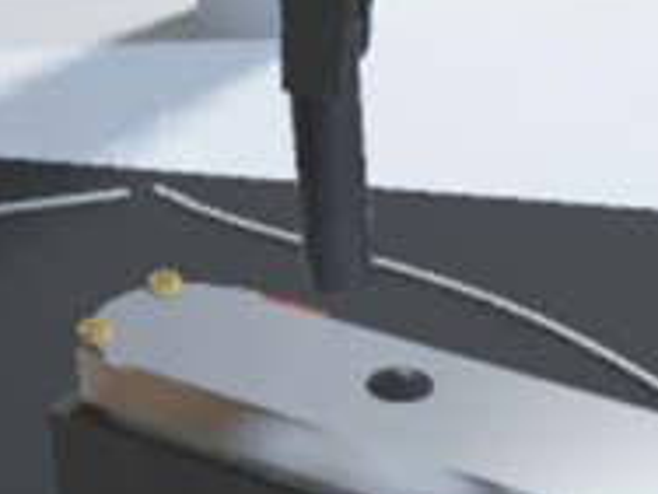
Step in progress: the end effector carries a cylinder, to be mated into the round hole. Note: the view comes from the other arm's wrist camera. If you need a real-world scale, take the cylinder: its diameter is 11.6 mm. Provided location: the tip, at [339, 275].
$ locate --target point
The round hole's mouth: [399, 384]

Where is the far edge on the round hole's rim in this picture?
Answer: [399, 366]

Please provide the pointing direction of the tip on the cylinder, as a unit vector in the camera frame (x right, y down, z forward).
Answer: [0.05, 0.81, 0.58]

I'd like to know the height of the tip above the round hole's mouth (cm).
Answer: 2.55 cm

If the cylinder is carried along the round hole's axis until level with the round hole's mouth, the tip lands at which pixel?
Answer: [339, 403]

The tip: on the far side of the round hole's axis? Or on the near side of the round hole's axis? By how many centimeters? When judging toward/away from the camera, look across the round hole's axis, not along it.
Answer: Near side, 0.65 cm

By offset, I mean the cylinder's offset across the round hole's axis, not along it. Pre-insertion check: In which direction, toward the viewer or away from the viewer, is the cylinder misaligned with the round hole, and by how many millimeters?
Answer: Toward the viewer, 6.5 mm

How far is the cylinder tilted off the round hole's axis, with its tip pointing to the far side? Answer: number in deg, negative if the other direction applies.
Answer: 3

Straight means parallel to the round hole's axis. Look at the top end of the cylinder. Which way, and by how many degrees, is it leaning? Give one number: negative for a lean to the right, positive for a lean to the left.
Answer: +4°

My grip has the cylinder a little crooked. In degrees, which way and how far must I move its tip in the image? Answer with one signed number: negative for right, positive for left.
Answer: 4°
